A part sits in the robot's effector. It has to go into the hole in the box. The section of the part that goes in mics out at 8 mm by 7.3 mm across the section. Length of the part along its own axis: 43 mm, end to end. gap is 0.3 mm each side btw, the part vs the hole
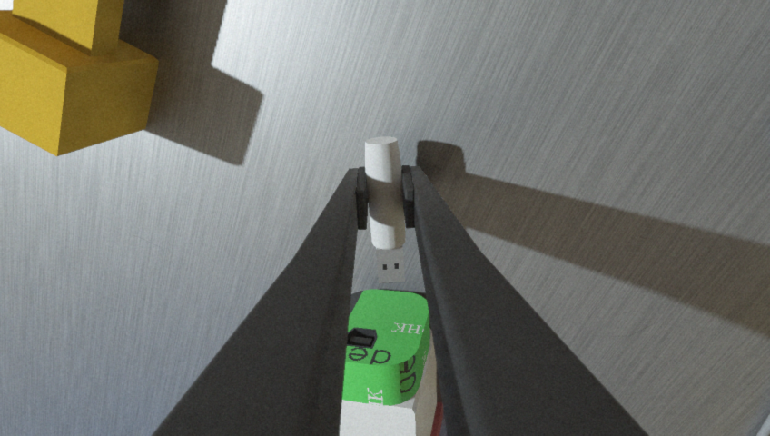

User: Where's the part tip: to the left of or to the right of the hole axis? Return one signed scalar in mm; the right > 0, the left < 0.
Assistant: 10.5

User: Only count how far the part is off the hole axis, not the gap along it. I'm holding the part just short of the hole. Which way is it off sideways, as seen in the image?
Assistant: Right.

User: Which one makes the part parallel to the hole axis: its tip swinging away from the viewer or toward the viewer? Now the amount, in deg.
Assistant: 0°

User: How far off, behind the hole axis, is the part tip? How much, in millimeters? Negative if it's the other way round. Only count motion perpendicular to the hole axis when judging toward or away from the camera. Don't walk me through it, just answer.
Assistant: 13.9

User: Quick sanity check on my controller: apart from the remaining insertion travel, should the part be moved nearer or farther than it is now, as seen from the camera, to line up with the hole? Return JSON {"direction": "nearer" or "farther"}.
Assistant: {"direction": "nearer"}

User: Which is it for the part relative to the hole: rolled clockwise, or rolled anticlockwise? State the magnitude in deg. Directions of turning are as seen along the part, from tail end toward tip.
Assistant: 14° anticlockwise

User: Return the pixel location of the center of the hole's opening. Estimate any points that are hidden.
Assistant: (360, 337)

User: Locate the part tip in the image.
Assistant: (391, 277)

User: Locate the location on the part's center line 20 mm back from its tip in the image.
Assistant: (387, 218)

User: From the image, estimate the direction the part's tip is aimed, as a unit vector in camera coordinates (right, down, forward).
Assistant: [0.07, 0.93, 0.37]

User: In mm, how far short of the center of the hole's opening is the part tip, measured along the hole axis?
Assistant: 11.5 mm

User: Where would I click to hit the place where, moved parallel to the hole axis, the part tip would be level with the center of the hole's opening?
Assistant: (393, 309)
